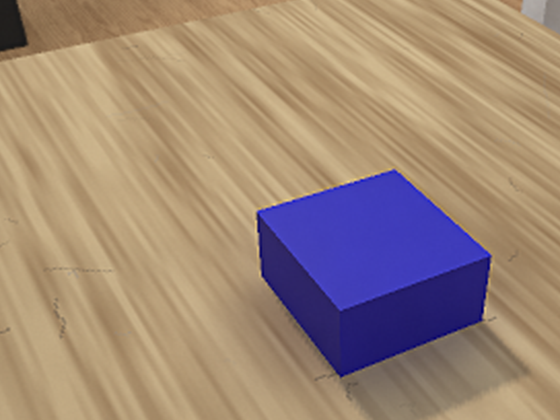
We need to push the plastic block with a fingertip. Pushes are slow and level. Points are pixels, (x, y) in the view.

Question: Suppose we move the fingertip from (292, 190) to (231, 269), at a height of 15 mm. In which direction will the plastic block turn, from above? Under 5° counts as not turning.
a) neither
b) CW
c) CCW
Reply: c
